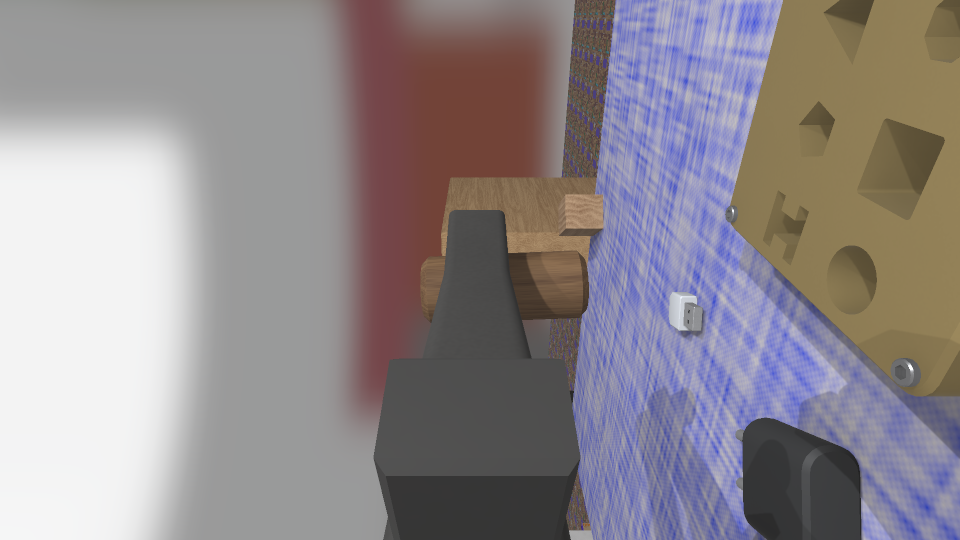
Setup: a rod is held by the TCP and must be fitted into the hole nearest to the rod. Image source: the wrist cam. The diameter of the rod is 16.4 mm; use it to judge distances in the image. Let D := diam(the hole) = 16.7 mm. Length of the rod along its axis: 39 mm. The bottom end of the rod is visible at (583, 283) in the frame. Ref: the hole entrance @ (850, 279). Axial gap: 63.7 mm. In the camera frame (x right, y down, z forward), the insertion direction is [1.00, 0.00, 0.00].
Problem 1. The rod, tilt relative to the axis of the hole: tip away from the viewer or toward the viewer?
Toward

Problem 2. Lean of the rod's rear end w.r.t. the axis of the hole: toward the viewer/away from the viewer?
Away

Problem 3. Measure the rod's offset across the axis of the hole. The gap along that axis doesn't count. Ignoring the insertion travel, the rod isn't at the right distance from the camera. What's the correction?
Bring it closer to the camera.

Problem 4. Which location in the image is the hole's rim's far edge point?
(826, 280)

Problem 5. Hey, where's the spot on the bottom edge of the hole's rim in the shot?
(850, 314)

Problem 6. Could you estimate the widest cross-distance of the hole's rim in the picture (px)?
69 px

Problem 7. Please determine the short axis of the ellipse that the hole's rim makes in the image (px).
50 px

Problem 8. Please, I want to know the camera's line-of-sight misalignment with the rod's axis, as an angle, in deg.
80°

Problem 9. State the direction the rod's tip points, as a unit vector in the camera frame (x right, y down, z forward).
[1.00, -0.04, -0.03]

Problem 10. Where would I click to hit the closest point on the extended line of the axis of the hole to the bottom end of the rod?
(584, 279)
